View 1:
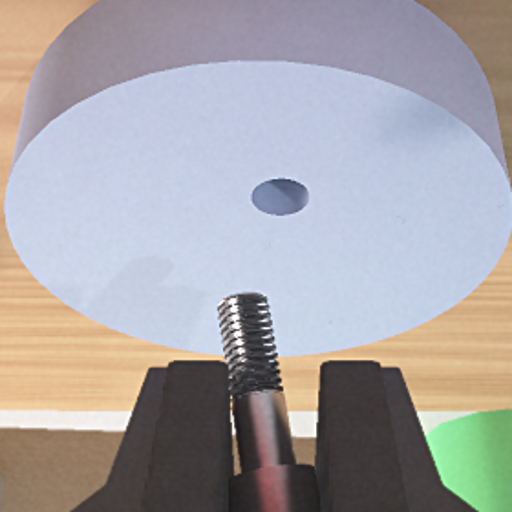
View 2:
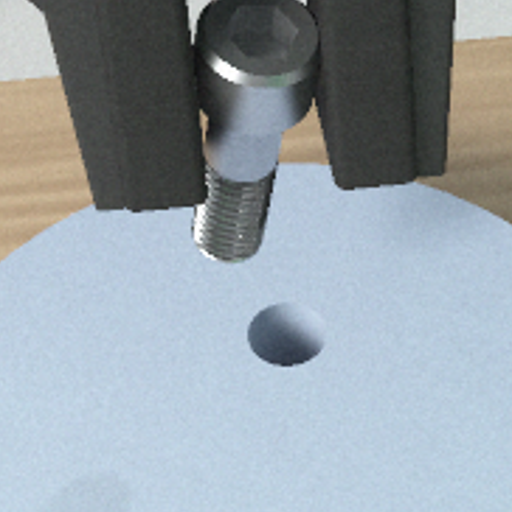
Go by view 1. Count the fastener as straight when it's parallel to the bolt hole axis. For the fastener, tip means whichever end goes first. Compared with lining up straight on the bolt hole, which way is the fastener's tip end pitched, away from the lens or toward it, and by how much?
Toward the lens, 6°
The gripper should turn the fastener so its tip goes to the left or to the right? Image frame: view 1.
So the tip goes to the right.
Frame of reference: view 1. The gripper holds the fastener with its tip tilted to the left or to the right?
The tip is tilted to the left.
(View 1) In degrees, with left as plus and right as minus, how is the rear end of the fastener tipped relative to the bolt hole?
-9°
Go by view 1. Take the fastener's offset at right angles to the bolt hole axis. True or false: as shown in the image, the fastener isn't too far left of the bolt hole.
False
